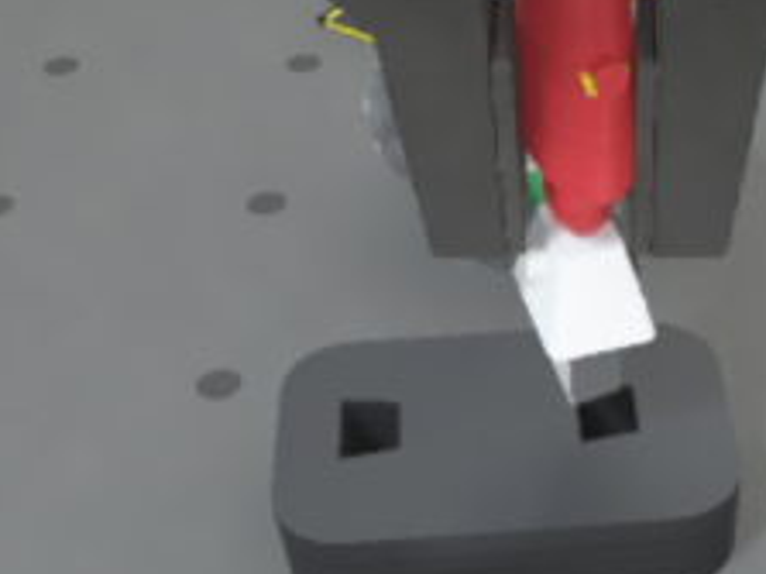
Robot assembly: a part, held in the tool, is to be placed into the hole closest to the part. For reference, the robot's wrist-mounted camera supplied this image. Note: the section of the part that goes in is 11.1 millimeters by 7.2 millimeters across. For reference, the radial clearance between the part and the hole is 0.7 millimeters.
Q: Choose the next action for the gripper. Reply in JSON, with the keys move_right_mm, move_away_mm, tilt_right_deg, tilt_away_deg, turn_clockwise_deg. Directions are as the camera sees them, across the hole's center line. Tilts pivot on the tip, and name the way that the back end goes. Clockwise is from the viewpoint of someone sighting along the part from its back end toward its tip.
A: {"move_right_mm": 2.9, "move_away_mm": 3.6, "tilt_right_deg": 1, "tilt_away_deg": 2, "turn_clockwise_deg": 12}
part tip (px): (585, 374)
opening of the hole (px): (606, 410)
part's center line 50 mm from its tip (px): (571, 24)
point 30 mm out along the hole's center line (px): (604, 231)
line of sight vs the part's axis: 47.7°
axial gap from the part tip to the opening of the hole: 10 mm
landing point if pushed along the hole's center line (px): (586, 427)
